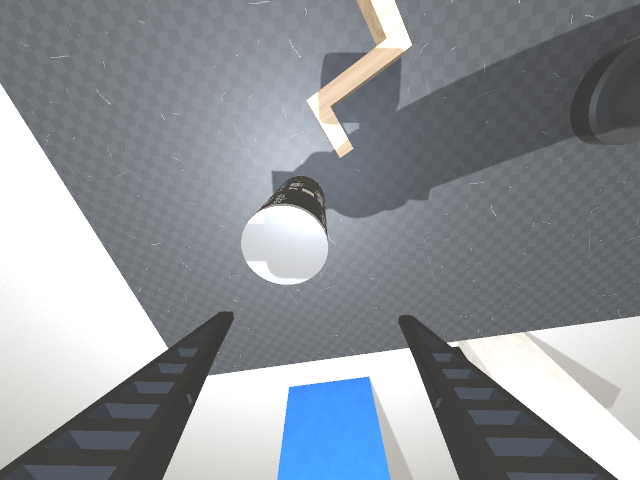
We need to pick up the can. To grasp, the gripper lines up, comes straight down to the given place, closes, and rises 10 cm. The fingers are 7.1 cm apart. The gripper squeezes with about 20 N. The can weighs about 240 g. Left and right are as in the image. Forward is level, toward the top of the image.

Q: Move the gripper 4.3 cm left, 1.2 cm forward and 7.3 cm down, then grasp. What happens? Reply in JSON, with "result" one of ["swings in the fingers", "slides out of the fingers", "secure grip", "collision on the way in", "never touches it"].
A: {"result": "collision on the way in"}

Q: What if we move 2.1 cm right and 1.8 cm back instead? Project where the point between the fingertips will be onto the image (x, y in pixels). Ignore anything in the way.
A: (362, 347)

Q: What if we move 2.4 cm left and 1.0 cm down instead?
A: (265, 301)
